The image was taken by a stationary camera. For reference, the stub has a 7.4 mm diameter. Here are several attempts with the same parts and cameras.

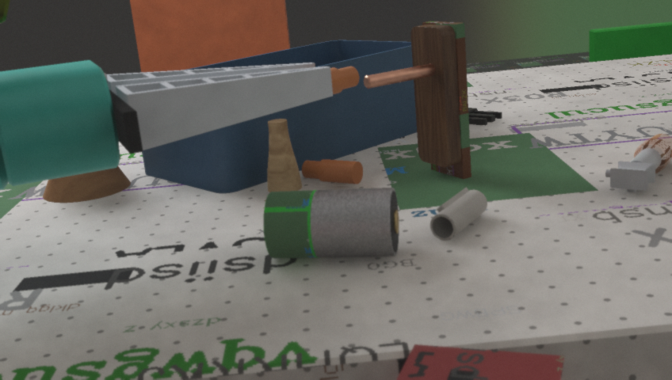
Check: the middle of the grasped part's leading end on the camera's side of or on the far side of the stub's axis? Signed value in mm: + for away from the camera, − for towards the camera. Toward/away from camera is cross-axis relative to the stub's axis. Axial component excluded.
-1
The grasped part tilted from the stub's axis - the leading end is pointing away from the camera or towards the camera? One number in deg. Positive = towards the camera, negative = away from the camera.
-11
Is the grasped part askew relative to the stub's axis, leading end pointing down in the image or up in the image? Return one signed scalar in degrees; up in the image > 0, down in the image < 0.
2
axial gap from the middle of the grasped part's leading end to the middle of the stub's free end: 9 mm

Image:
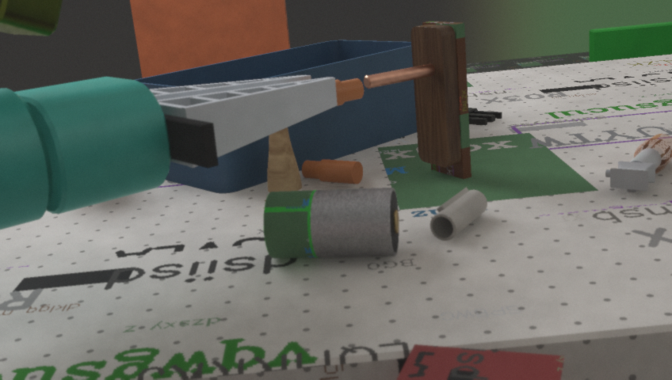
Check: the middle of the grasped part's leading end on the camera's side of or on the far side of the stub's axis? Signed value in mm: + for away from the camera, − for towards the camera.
-2
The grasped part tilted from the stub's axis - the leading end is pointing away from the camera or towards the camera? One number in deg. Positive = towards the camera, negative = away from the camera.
0
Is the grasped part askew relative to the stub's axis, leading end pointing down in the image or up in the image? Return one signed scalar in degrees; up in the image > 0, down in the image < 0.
0
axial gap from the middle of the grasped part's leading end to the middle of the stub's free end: 7 mm

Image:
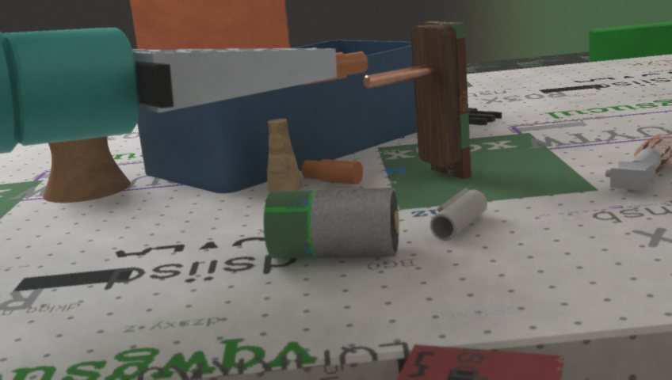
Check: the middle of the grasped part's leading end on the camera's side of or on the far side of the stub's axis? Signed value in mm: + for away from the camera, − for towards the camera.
-4
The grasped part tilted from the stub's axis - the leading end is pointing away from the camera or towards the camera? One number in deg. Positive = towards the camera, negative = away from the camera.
4
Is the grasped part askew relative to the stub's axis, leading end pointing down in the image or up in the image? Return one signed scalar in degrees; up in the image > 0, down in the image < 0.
-1
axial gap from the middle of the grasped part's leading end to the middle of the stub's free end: 2 mm

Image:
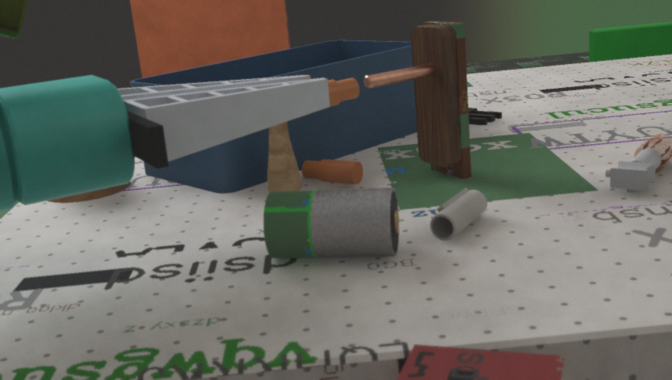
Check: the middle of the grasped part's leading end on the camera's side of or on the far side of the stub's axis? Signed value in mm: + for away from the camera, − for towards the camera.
0
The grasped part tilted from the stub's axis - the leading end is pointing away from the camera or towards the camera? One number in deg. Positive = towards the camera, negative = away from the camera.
1
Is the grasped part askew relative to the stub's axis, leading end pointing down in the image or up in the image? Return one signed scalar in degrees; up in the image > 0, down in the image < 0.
1
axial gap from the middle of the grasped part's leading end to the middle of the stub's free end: 8 mm

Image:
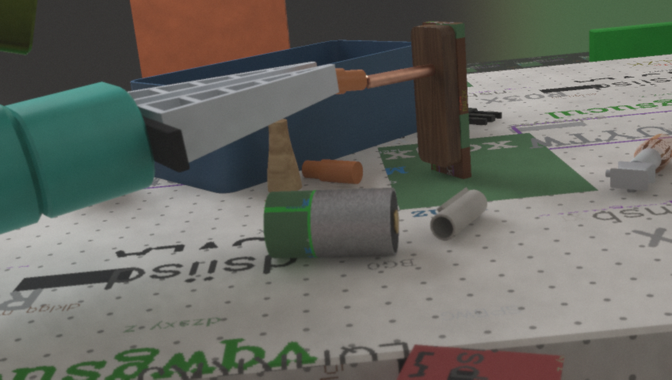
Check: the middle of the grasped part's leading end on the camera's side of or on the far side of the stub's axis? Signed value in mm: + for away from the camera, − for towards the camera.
0
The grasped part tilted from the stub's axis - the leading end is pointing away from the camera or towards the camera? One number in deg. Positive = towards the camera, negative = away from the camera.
1
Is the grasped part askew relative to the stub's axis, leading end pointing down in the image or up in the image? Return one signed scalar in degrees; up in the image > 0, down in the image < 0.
-6
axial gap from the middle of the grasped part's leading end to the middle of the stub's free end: 3 mm

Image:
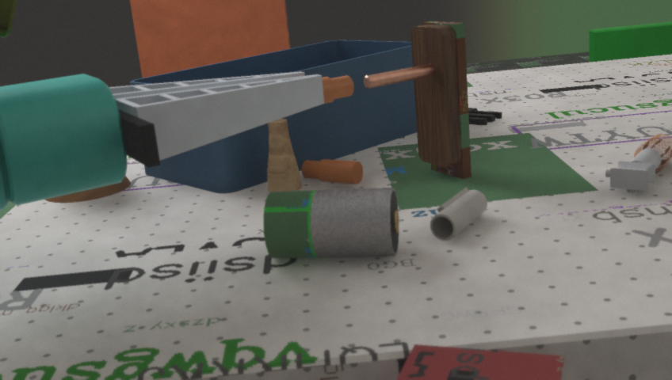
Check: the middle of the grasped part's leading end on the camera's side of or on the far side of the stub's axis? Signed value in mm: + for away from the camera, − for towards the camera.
0
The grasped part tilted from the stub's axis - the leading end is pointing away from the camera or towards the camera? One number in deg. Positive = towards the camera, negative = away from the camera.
0
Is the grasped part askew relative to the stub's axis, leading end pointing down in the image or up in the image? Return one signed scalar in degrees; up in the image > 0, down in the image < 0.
0
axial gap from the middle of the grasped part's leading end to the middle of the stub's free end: 12 mm

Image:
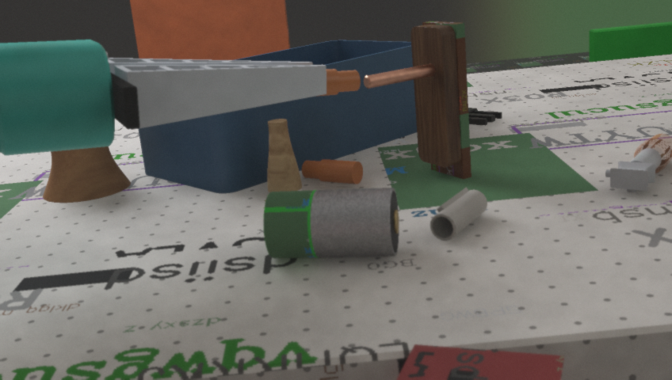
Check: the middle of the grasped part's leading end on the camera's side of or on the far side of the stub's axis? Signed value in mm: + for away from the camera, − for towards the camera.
-2
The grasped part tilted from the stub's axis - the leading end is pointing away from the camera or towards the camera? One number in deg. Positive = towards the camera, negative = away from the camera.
6
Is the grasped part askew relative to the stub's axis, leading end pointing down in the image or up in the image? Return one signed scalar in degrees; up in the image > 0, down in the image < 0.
-6
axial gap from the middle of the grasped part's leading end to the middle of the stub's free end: 8 mm

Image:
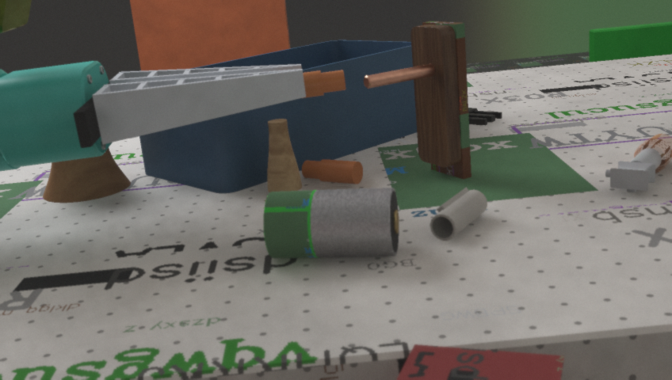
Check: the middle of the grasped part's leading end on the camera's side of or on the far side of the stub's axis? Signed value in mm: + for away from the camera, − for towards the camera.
11
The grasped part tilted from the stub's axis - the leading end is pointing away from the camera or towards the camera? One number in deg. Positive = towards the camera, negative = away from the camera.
26
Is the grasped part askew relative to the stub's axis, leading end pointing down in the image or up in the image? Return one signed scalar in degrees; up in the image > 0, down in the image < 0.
-3
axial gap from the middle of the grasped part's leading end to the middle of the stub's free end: 8 mm
